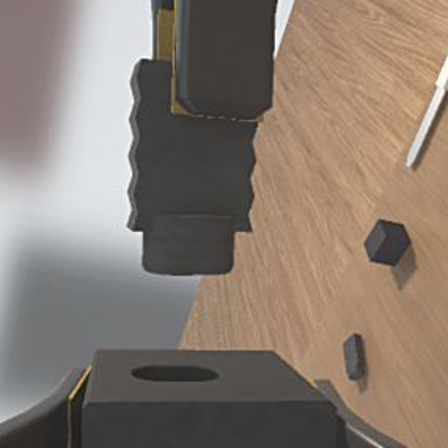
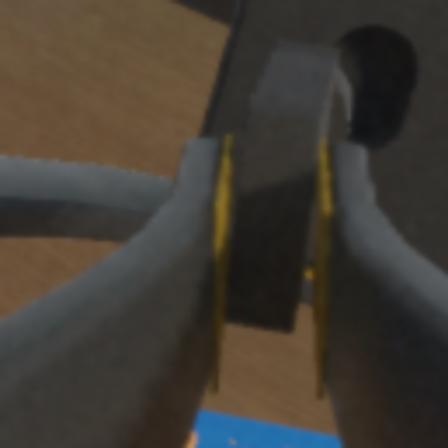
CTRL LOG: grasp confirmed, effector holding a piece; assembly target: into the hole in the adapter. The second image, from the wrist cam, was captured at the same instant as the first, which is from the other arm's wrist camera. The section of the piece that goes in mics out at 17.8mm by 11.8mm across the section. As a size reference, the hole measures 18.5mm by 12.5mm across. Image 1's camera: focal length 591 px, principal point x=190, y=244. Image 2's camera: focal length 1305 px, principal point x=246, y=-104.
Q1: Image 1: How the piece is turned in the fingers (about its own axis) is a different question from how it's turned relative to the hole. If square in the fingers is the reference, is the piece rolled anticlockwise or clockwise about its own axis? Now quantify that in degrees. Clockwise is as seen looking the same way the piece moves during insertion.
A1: 6° clockwise
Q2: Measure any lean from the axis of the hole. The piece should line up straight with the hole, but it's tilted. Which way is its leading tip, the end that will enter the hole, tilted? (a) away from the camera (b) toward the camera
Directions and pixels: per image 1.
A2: a
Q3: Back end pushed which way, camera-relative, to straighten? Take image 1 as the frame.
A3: Away from the camera.
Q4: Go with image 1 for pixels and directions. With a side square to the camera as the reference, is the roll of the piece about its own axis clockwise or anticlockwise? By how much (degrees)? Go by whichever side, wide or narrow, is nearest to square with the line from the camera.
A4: 15° anticlockwise
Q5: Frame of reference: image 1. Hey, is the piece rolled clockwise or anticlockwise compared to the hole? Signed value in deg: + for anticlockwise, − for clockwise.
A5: +9
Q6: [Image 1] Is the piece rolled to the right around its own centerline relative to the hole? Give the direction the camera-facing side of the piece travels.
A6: yes
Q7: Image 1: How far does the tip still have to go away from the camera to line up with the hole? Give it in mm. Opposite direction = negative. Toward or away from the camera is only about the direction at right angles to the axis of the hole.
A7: +9.4
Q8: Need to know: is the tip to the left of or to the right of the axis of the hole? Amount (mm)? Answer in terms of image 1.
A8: 1.6 mm right
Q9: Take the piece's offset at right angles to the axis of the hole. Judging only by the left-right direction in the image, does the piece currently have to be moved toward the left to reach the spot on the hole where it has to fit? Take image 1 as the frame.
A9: Yes
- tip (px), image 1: x=187, y=269
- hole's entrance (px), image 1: x=176, y=373
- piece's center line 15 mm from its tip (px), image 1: x=190, y=191
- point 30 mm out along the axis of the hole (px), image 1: x=180, y=228
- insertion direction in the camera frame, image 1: [-0.03, 1.00, 0.04]
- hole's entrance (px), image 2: x=366, y=89
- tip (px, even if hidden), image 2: x=301, y=121
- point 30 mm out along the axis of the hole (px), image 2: x=381, y=157
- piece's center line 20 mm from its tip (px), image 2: x=286, y=168
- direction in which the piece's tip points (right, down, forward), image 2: [0.12, -0.09, 0.99]
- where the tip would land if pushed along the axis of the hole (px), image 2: x=299, y=75
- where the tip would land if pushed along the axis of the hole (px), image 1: x=184, y=385
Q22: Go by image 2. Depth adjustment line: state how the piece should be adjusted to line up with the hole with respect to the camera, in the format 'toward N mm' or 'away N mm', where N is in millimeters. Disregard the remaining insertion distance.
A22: away 3.3 mm
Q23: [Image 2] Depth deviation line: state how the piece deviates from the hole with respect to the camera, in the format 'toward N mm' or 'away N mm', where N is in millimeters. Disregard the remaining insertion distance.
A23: toward 3.3 mm
